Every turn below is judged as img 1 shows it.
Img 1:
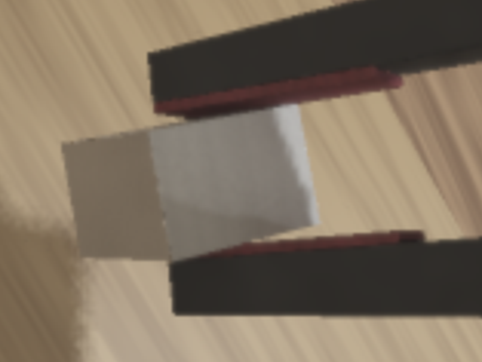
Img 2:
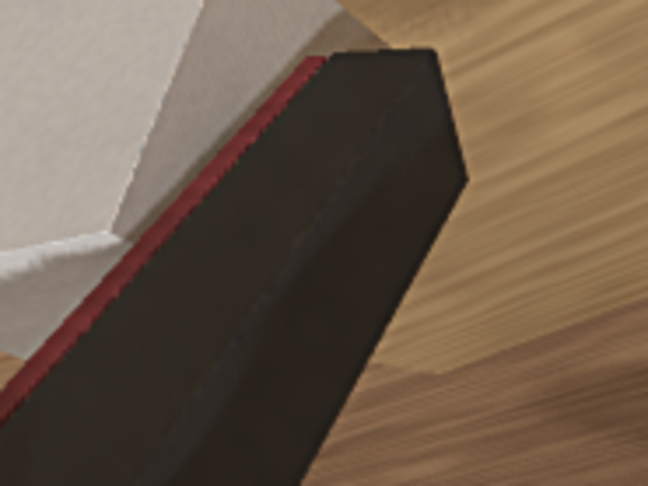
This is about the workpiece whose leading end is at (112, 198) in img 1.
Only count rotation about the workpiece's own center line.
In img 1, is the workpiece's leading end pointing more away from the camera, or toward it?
Toward
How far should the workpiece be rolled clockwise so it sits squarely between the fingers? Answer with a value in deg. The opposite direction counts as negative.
-4.3
